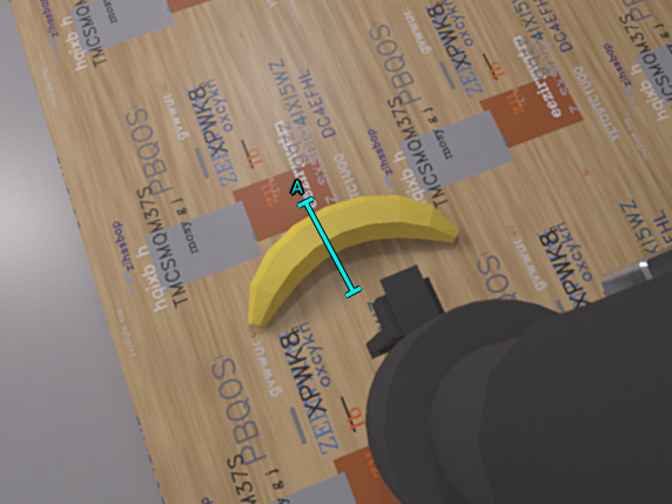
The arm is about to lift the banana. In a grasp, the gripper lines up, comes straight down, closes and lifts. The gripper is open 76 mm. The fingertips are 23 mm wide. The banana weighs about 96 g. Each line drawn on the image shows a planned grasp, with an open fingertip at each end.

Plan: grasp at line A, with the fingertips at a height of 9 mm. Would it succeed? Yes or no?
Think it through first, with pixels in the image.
Open fingertips: [305, 202] and [353, 291]
Way in: clear.
The fingers overlap it by 21 mm from their tips.
Width at the pads: 34 mm
Once gripped, the pads press on it head-on.
Weight: about 96 g
Center of mass: [340, 239], 11 mm horizontally from the middle of where it's gripped
The pads can hold that.
Answer: Yes
